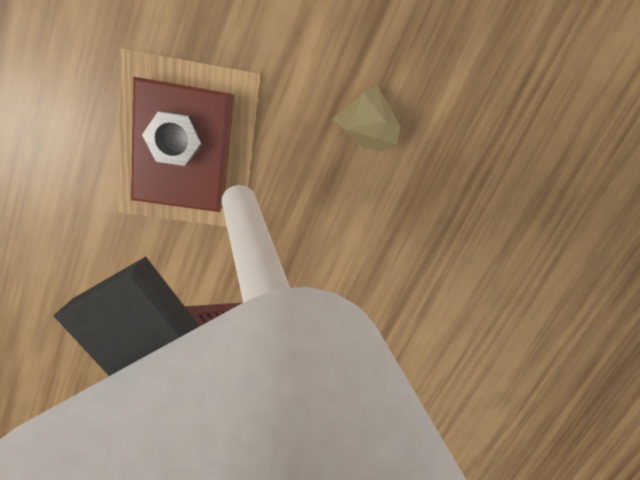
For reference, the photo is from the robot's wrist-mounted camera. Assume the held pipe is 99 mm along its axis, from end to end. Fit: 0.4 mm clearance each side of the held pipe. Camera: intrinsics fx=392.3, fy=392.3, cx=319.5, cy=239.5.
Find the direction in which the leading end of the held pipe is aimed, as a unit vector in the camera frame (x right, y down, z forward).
[-0.30, -0.52, 0.80]
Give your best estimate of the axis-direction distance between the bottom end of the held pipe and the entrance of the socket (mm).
22.5 mm
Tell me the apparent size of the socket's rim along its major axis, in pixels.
36 px
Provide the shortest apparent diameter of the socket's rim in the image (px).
32 px
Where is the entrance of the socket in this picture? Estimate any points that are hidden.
(171, 139)
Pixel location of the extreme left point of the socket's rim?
(154, 139)
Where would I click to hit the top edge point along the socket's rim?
(169, 122)
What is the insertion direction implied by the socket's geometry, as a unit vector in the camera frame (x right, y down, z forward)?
[-0.08, -0.32, 0.95]
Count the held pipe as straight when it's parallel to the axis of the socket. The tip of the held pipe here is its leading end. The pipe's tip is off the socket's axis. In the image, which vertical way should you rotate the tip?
Down
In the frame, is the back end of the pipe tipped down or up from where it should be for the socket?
down
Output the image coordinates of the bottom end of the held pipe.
(238, 200)
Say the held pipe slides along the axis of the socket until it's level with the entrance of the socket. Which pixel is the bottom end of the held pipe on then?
(244, 190)
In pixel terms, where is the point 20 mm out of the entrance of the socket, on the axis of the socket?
(158, 142)
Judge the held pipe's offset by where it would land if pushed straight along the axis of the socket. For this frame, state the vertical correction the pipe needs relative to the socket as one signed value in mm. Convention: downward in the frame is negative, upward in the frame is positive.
+25.4 mm
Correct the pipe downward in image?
No
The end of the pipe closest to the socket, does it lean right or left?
It leans left.
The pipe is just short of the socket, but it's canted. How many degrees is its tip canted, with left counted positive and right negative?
+13°
